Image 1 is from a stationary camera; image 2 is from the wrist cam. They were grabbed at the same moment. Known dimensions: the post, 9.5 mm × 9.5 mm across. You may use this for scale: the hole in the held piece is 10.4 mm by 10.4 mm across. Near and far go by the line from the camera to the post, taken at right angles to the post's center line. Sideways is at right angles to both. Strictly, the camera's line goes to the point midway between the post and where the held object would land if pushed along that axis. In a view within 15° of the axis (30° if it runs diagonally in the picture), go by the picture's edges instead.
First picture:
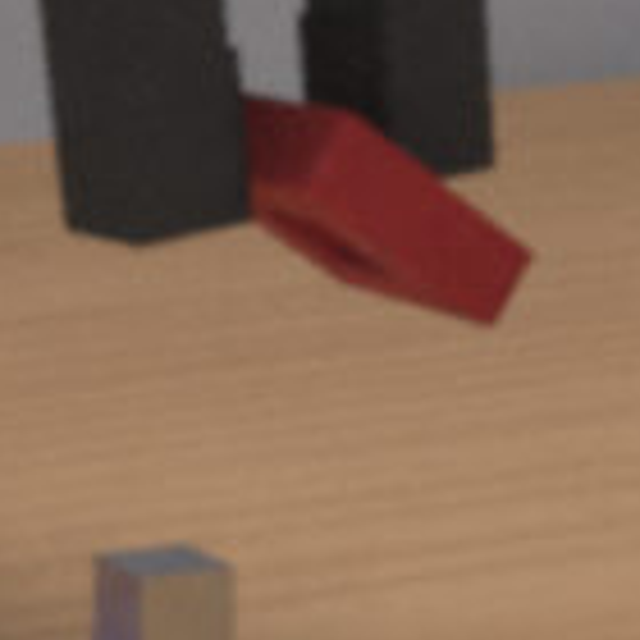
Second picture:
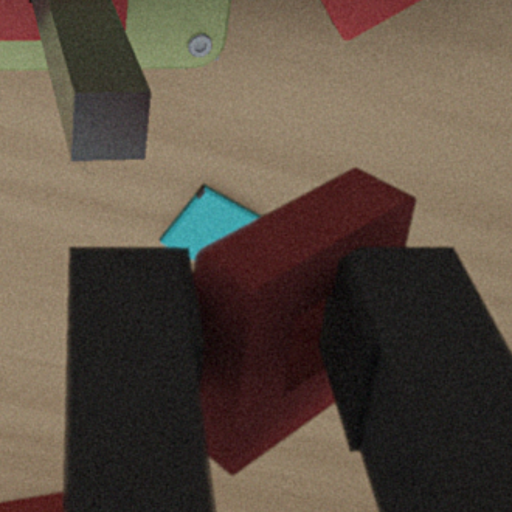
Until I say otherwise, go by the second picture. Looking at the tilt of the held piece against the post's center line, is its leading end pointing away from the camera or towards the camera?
Towards
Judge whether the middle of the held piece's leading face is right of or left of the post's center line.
Right
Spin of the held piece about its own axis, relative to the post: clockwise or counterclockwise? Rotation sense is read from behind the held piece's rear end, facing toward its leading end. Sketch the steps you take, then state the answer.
Across its leading end, its midline runs from (255, 384) to (281, 203)
Matched to the post, that would run from (251, 387) to (285, 201)
So it's rolled about 3° counterclockwise
Final answer: Counterclockwise
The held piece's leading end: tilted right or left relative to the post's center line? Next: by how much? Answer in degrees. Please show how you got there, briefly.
Leading end at (267, 299)
10 mm back along its center line: (344, 350)
If it were straight, that would be at (297, 363)
The difference has a component of 50.9 px right
At about 10.45 px/mm, that's 50.9 / 10.45 = 4.9 mm
Its rear end leans asin(4.9 / 10) = 29° that way, so its leading end points left
Final answer: 29° left
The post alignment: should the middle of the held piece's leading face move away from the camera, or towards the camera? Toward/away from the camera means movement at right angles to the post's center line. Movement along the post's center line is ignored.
Towards
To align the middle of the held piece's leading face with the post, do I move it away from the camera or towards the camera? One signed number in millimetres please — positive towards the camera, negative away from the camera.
9.9
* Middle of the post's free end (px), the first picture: (164, 560)
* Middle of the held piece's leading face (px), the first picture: (325, 241)
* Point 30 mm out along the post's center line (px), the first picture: (171, 224)
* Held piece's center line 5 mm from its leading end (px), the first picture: (353, 191)
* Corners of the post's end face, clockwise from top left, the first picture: (93, 554), (185, 543), (236, 567), (142, 578)
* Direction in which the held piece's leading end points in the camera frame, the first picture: [-0.49, 0.87, 0.02]
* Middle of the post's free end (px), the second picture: (110, 127)
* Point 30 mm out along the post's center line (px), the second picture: (158, 270)
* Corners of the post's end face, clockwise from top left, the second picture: (74, 93), (151, 91), (145, 159), (70, 161)
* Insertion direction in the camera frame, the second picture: [-0.13, -0.52, 0.84]
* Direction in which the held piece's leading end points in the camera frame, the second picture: [-0.64, -0.43, 0.64]
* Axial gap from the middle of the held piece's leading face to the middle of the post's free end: 28.6 mm
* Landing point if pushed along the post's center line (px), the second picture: (203, 162)
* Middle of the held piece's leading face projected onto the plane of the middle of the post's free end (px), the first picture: (313, 560)
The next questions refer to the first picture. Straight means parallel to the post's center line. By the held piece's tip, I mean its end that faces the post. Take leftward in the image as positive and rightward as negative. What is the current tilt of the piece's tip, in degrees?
28°
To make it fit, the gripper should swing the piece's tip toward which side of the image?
Right
